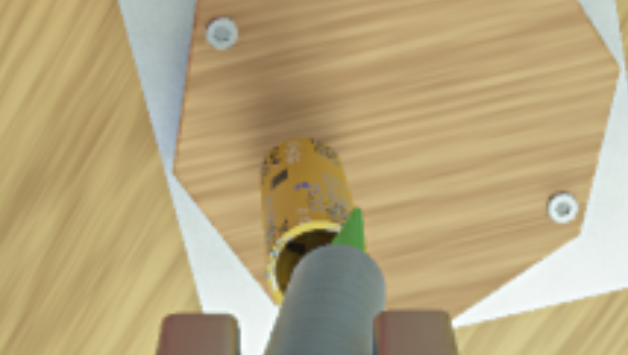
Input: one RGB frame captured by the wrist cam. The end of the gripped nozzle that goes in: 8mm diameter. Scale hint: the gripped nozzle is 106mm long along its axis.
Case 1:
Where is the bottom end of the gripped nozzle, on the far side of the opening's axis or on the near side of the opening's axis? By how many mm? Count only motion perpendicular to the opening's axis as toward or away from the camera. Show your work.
Tip at (357, 211), opening at (318, 271)
Gap along the axis ≈ 16.4 mm
Pushed straight in, it lands at (349, 184)
Its miss has a component of 77.6 px to the near side
Scale that way ≈ 5.53 px/mm
Offset = 77.6 / 5.53 = 14.0 mm
=> 14.0 mm to the near side

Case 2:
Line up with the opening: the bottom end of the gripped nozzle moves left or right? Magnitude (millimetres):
8.5 mm left

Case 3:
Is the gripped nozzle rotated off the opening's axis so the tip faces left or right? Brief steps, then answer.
Tip at (357, 211)
50 mm back along its center line: (336, 296)
If it were straight, that would be at (390, 323)
The difference has a component of 46.1 px left
At about 7.86 px/mm, that's 46.1 / 7.86 = 5.9 mm
Its back end leans asin(5.9 / 50) = 7° that way, so its tip points right
=> right

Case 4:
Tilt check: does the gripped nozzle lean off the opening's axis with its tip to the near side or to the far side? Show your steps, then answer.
Tip at (357, 211)
50 mm back along its center line: (336, 296)
If it were straight, that would be at (390, 323)
The difference has a component of 36.4 px to the near side
At about 7.33 px/mm, that's 36.4 / 7.33 = 5.0 mm
Its back end leans asin(5.0 / 50) = 6° that way, so its tip points to the far side
=> far side

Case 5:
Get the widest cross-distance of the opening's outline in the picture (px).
88

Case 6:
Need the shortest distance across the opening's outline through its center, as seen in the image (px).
83

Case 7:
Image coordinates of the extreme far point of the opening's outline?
(328, 311)

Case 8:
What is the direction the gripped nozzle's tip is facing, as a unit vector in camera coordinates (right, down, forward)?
[0.07, -0.28, 0.96]

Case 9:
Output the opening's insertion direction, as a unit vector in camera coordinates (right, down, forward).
[-0.06, -0.35, 0.94]

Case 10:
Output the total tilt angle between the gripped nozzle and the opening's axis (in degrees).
9
